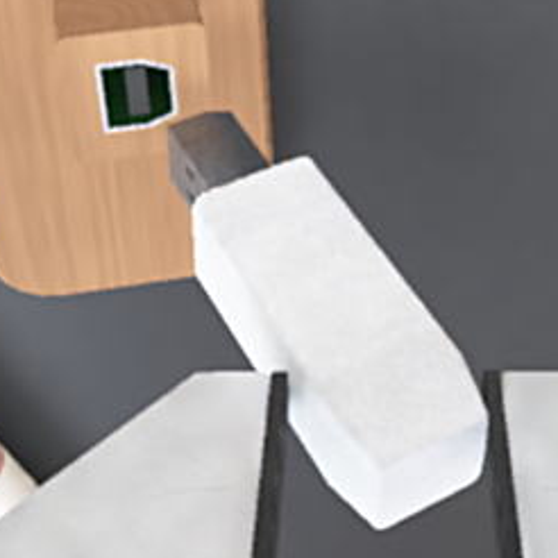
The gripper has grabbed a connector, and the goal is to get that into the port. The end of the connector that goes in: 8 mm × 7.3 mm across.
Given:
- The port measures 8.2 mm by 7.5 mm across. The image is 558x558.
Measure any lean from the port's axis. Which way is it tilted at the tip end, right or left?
left

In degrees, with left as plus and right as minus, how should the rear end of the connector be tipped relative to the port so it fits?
+18°

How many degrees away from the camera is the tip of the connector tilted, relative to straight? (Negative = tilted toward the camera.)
-10°

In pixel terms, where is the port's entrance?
(137, 94)

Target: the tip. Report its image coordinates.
(199, 139)

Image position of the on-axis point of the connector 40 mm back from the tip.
(399, 426)

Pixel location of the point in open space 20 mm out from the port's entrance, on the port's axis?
(152, 205)

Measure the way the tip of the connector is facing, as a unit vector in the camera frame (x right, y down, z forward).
[-0.50, -0.61, 0.62]

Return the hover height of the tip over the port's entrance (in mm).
9.9 mm

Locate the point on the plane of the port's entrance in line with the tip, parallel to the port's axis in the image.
(189, 88)

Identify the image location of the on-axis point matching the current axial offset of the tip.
(144, 146)
